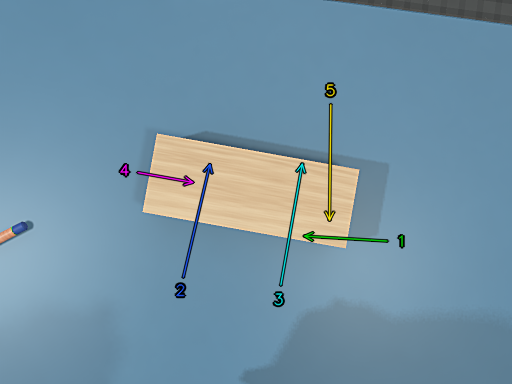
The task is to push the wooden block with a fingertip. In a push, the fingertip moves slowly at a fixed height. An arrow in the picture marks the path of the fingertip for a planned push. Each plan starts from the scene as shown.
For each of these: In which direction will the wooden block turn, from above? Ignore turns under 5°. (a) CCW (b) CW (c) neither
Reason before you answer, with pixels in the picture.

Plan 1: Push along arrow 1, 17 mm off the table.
Center of mass: (251, 191)
Path: (387, 241) to (304, 236)
Looking along the push, its line passes 33 mm left of the center of mass.
Pushing on the left turns it clockwise.
Answer: b

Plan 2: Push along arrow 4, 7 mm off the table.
Center of mass: (251, 191)
Path: (137, 172) to (192, 182)
Looking along the push, its line passes 1 mm right of the center of mass.
That leaves almost no lever to turn it.
Answer: c
